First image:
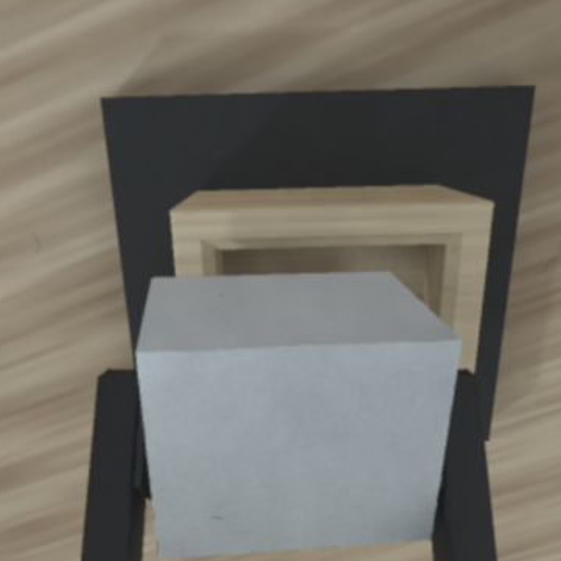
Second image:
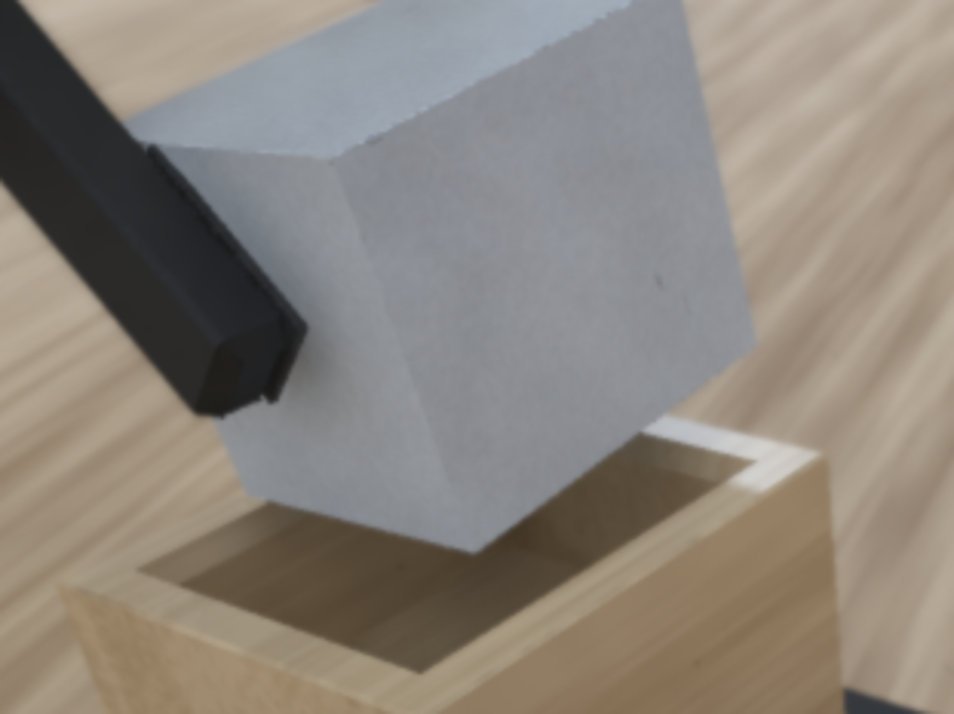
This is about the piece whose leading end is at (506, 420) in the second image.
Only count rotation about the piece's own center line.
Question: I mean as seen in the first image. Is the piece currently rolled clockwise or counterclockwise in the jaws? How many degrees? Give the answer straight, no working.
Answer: clockwise, 0.2 deg
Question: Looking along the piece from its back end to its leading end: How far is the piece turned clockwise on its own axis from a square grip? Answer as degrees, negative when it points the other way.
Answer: 0.2
